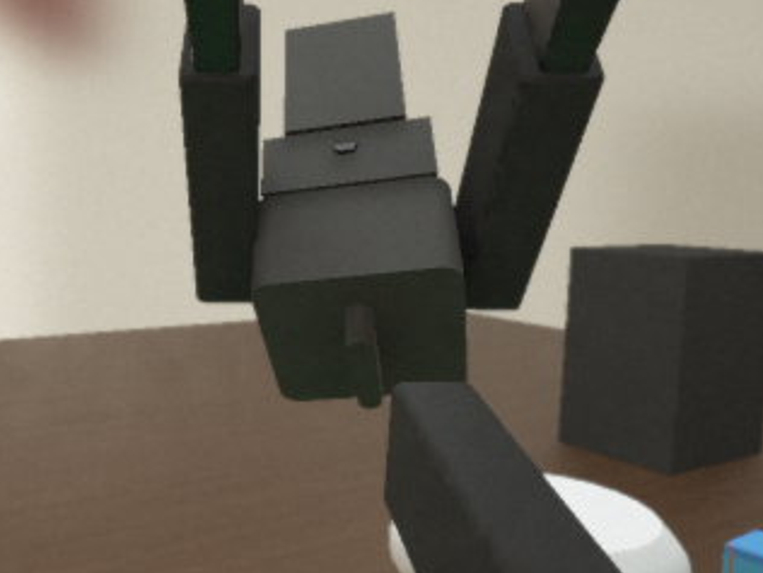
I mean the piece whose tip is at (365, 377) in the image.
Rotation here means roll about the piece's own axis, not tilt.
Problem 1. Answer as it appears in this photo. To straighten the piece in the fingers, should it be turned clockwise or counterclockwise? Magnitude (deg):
clockwise, 11°

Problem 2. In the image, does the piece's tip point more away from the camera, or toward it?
toward

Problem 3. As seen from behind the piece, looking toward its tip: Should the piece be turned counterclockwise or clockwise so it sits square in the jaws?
counterclockwise

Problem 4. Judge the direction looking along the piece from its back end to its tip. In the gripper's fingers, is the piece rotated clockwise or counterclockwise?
clockwise
